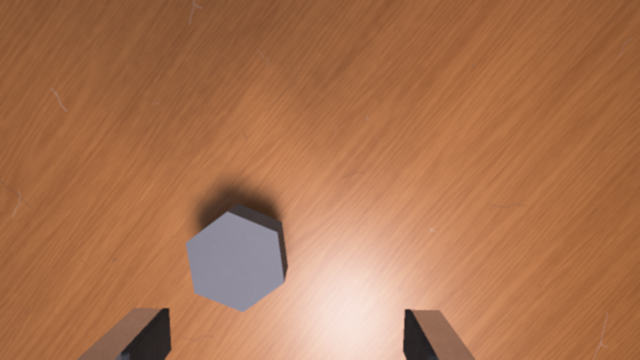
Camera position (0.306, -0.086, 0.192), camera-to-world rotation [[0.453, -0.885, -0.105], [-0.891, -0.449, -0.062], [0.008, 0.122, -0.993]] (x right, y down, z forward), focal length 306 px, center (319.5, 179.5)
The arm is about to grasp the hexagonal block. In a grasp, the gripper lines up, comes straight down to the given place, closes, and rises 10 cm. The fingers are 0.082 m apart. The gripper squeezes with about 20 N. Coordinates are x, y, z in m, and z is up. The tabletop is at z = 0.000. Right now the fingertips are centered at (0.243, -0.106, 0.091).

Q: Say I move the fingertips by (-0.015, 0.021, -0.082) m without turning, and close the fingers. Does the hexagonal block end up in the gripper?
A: Yes
